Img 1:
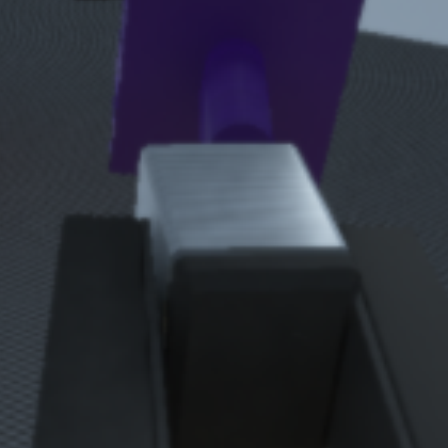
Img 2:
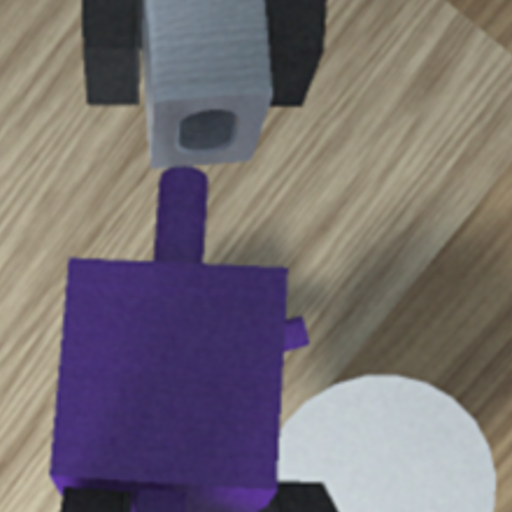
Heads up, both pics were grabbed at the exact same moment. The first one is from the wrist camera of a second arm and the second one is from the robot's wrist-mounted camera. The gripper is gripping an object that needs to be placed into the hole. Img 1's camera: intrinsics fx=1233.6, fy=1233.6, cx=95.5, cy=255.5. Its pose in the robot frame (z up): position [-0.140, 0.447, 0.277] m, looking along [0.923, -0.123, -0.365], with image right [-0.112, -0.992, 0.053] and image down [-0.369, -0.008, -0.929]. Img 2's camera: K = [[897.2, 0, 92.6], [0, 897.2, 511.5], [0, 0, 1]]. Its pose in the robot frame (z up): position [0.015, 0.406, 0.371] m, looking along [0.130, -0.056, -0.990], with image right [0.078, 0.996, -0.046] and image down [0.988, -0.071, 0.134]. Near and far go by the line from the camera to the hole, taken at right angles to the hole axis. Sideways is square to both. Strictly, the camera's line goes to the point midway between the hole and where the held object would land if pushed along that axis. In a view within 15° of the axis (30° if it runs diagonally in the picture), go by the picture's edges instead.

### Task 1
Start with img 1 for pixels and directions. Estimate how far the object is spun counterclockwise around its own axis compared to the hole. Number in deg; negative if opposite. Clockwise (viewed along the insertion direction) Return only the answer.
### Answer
2
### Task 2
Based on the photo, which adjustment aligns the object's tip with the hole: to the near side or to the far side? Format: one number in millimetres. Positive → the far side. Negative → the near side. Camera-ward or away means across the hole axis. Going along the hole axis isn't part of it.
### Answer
1
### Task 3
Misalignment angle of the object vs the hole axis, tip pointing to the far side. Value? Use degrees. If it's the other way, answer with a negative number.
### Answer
2
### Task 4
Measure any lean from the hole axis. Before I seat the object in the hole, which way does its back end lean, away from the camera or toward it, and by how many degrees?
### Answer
Toward the camera, by 2 degrees.
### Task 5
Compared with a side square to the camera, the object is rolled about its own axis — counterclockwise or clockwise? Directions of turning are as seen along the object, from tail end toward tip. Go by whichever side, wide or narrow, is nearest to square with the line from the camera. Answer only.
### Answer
counterclockwise
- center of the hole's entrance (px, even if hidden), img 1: (210, 234)
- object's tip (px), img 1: (237, 167)
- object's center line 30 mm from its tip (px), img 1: (227, 36)
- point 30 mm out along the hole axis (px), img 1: (167, 108)
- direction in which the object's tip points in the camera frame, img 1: [-0.05, 0.62, -0.78]
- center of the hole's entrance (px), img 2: (206, 133)
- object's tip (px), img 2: (183, 187)
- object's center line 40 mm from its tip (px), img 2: (164, 461)
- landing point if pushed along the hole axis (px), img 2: (178, 126)
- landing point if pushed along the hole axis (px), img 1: (254, 208)
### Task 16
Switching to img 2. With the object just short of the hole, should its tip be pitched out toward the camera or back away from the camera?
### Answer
Out toward the camera
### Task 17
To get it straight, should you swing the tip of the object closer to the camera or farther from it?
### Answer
closer
